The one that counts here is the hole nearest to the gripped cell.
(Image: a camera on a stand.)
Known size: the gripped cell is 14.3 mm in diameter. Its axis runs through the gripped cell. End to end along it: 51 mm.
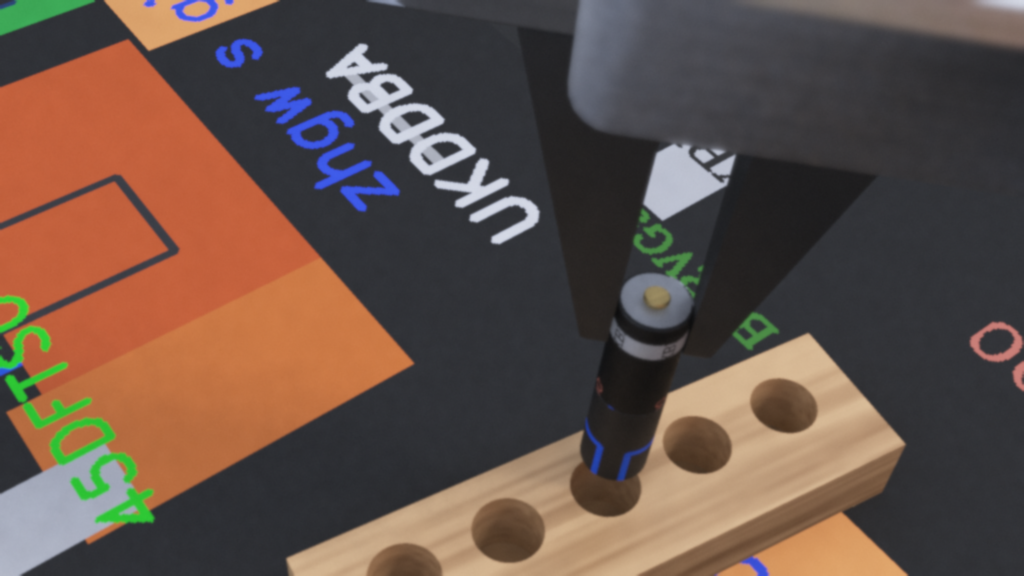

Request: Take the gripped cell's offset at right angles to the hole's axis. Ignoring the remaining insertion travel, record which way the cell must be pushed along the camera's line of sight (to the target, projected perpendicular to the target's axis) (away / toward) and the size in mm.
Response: Toward, 5.7 mm
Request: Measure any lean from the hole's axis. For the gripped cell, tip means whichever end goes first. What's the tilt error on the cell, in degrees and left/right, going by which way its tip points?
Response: 2° left
